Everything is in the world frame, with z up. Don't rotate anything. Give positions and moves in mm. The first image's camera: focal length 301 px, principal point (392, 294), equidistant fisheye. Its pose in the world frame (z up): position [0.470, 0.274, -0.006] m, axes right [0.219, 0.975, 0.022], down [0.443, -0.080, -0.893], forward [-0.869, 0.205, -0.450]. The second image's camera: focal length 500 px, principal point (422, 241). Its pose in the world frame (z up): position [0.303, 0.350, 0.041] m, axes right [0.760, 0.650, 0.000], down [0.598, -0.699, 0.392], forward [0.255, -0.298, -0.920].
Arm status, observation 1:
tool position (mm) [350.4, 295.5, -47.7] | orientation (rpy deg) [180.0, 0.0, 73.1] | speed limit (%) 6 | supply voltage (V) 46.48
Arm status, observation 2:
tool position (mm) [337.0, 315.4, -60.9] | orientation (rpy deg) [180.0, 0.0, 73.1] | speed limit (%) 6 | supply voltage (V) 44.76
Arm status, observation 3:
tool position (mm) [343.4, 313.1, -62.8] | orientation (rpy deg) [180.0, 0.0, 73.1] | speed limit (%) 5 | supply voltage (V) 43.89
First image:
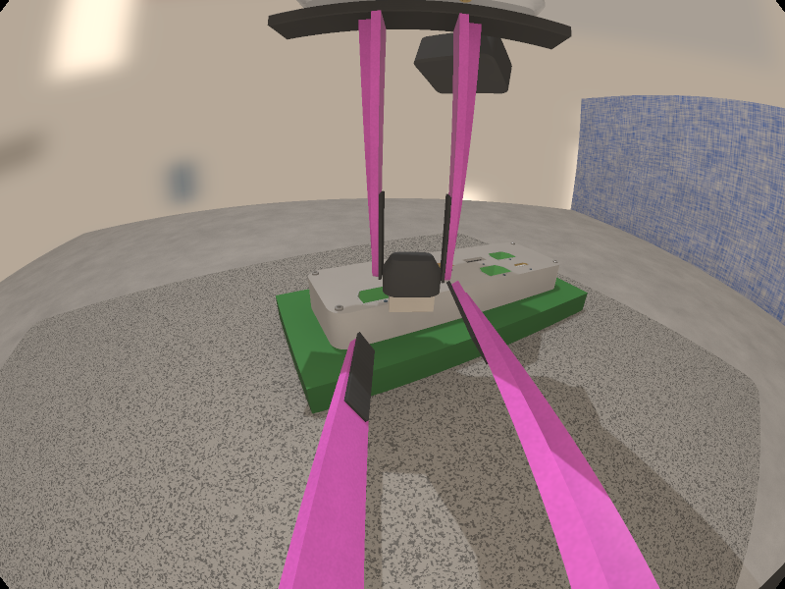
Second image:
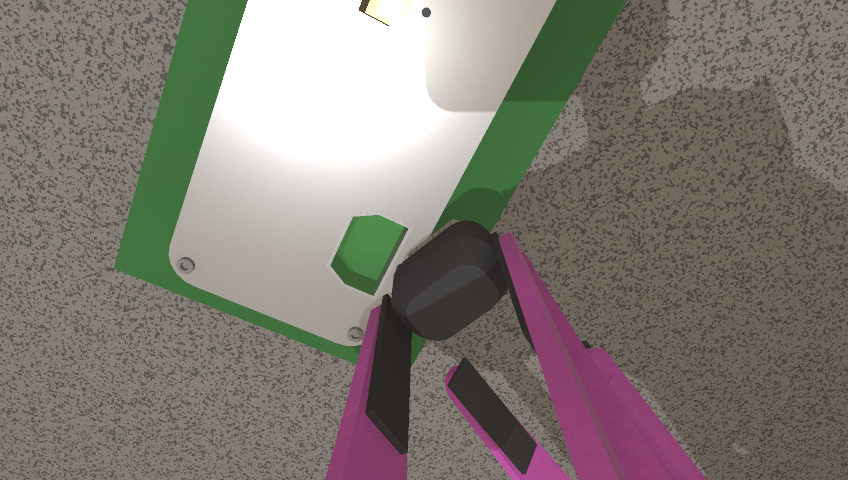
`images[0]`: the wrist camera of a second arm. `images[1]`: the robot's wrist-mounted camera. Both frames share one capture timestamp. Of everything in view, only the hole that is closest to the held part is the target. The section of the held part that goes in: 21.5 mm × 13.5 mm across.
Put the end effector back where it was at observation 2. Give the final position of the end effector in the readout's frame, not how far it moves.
[337.0, 315.4, -60.9]
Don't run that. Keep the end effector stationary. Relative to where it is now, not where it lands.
[0.0, 0.0, 0.0]
